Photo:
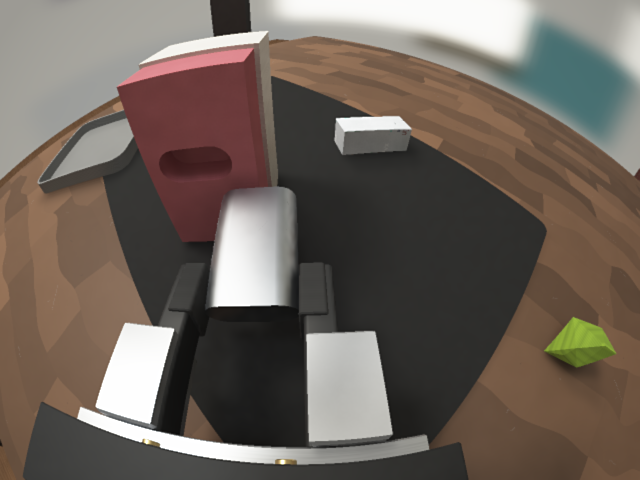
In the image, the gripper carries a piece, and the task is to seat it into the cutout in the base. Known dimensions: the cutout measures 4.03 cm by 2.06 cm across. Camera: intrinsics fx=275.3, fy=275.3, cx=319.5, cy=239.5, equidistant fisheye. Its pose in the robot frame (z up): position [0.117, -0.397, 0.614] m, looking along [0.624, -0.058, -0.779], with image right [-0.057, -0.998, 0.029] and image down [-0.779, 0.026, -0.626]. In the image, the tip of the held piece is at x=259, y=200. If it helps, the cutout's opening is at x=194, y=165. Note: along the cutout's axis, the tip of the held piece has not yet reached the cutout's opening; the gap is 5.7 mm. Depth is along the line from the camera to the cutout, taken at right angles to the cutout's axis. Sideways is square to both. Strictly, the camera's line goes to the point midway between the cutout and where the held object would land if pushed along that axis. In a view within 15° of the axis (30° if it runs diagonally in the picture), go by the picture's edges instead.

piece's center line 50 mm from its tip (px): x=253, y=289
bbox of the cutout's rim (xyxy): [159, 146, 232, 182]
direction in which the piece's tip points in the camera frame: [-0.08, -0.82, 0.57]
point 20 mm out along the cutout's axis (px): x=182, y=191
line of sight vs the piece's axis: 47 deg
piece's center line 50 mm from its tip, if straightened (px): x=249, y=286
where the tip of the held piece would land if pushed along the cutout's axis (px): x=260, y=193
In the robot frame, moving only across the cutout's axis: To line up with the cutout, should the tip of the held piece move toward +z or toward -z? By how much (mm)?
+z, 22 mm
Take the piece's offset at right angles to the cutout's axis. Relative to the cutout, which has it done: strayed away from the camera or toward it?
away
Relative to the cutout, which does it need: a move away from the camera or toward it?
toward
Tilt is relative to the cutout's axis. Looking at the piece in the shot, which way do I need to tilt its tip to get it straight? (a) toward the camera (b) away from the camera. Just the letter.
b
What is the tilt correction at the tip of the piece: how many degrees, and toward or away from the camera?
3° away from the camera
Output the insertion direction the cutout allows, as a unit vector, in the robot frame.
[1.00, 0.00, 0.00]
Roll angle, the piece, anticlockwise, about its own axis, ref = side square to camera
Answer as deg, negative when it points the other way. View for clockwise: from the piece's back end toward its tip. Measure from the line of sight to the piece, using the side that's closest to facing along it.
11
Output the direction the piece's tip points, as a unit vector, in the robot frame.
[1.00, 0.02, 0.07]
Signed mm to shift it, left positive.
38 mm
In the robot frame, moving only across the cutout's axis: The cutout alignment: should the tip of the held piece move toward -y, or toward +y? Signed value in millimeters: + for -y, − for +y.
-32
